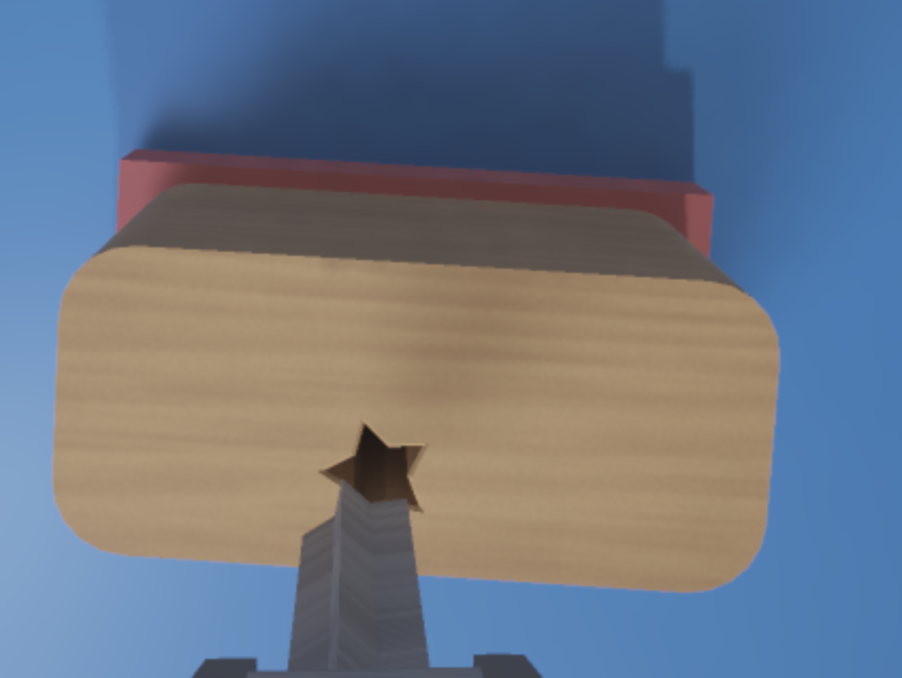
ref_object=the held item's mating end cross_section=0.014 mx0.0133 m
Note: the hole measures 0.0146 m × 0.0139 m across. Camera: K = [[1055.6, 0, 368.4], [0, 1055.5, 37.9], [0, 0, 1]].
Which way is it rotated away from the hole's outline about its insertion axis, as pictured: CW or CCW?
CCW

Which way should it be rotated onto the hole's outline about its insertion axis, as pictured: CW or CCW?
CW

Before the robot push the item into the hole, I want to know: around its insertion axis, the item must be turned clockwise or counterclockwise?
Clockwise

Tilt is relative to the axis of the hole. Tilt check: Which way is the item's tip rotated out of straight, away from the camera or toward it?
The tip is rotated 6.5° away from the camera.

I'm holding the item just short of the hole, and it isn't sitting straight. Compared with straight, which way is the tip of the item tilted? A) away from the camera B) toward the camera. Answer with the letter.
A

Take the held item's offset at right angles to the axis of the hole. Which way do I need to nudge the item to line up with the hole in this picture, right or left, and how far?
Right, 2.0 mm

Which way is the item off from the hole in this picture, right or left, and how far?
Left, 2.0 mm

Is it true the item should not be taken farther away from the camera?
No

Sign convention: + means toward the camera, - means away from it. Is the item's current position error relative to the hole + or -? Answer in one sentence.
The error is +.

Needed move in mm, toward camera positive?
-0.7 mm

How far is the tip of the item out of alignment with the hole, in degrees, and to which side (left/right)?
1.8 degrees, left

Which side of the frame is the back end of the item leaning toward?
Right

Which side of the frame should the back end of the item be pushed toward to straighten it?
Left
